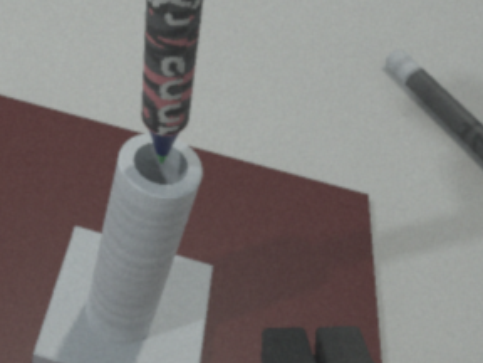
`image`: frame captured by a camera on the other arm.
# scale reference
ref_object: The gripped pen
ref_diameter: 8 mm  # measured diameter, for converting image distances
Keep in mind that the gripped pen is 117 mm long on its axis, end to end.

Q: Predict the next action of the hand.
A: Tilt the gripped pen's rear end 6° right and 9° away from the camera, pivoting on its leading end. Then slide it straight in.
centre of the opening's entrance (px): [160, 163]
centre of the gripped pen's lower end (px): [161, 161]
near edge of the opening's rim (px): [155, 183]
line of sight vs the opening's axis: 43°
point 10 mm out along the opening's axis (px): [171, 124]
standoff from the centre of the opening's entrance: 0 mm
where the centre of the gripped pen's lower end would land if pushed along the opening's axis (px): [161, 162]
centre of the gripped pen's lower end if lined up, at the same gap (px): [161, 162]
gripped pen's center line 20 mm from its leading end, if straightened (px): [184, 79]
